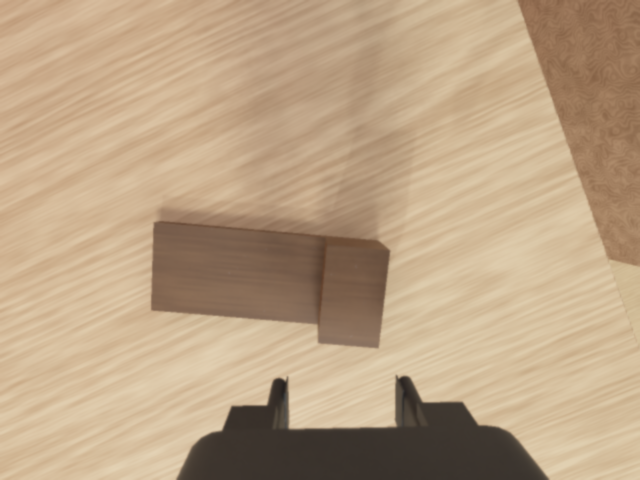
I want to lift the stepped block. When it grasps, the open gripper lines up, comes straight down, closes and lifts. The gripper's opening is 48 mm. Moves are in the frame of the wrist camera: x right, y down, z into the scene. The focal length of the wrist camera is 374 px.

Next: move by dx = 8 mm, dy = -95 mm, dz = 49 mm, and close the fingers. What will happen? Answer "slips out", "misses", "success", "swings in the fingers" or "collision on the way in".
misses

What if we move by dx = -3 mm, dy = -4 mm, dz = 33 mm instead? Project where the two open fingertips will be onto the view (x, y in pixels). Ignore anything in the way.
(288, 366) and (376, 365)

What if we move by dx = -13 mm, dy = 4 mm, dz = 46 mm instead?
(273, 372) and (356, 371)

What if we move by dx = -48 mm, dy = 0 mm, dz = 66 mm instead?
(221, 354) and (297, 353)

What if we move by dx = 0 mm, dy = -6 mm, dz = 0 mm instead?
(288, 385) and (394, 383)
